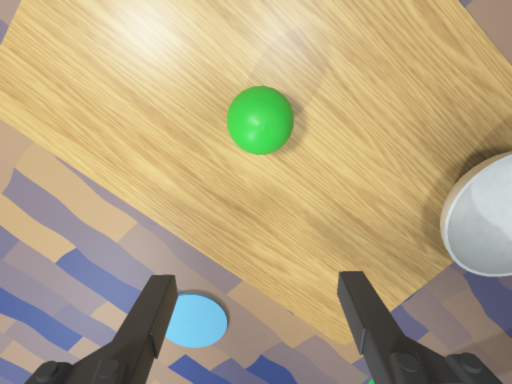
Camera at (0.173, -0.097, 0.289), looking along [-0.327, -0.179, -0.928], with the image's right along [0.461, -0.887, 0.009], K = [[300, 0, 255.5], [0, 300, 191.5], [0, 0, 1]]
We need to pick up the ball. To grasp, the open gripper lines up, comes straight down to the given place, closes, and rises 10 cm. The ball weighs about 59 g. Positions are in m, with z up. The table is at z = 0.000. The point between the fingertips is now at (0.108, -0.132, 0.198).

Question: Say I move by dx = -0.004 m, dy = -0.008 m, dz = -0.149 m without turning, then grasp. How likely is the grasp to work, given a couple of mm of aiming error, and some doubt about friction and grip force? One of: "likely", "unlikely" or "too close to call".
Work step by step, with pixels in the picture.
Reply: Open fingertips: (225, 175) and (297, 174)
Their height above the table: 0.048 m
Way in: clear.
Between the pads: nothing. They close 0.016 m to the side of it.
Answer: unlikely

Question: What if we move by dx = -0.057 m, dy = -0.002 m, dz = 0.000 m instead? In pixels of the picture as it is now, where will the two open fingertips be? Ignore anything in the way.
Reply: (132, 382) and (269, 379)

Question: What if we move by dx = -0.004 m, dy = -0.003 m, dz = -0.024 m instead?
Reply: (191, 259) and (323, 257)
